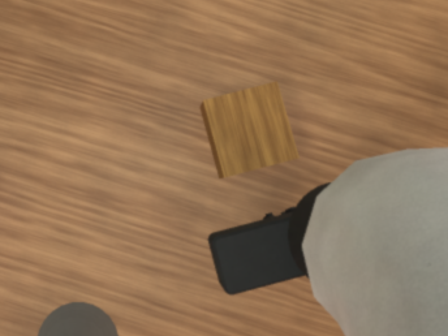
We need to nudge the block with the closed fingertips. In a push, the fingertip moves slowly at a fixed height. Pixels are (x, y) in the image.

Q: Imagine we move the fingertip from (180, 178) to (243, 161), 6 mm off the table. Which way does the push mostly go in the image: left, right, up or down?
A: right

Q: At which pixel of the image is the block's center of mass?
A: (247, 131)

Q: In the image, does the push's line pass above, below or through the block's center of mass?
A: Below it

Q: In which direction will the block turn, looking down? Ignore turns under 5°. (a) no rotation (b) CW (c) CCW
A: c
